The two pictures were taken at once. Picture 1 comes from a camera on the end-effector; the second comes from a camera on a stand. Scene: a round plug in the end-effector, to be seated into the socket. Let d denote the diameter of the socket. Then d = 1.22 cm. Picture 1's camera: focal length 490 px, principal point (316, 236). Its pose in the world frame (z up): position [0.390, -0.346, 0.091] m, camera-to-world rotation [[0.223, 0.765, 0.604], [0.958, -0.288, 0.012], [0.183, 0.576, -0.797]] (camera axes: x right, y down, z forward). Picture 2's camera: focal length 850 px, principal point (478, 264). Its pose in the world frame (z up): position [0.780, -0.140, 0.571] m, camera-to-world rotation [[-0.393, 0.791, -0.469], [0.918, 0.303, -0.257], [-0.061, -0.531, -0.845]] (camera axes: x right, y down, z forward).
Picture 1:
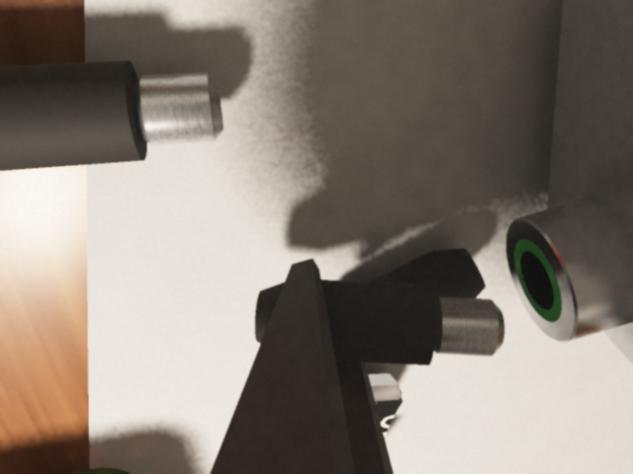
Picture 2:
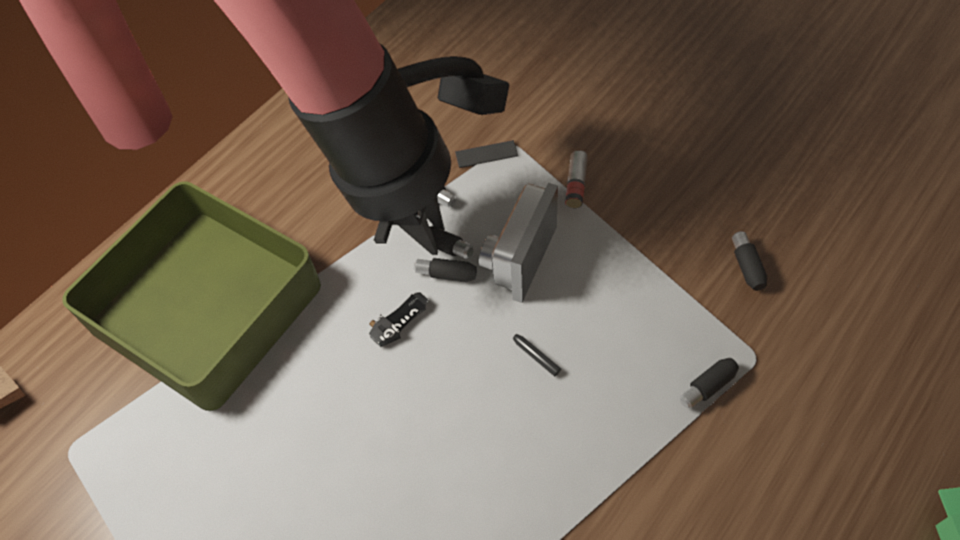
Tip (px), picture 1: (498, 327)
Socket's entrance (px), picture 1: (536, 280)
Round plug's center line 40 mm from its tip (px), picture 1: (301, 318)
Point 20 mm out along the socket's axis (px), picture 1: (439, 309)
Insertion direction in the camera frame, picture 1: [0.96, -0.29, 0.01]
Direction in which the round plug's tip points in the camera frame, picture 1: [1.00, 0.04, -0.06]
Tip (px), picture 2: (470, 252)
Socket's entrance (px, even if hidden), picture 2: (485, 249)
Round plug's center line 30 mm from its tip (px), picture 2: (440, 240)
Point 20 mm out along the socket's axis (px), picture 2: (461, 242)
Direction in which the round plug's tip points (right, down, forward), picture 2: [0.76, 0.32, -0.56]
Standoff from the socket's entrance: 9.1 mm
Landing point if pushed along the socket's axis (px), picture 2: (481, 255)
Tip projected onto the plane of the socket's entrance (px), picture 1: (541, 314)

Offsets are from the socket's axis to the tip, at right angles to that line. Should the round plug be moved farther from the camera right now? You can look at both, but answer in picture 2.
Yes

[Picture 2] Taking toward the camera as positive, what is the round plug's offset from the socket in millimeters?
6.0 mm

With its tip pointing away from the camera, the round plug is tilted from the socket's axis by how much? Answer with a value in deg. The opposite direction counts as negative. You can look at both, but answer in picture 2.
-19

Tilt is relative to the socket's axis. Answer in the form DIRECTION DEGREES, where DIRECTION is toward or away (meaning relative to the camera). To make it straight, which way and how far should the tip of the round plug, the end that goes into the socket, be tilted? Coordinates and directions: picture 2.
away 19
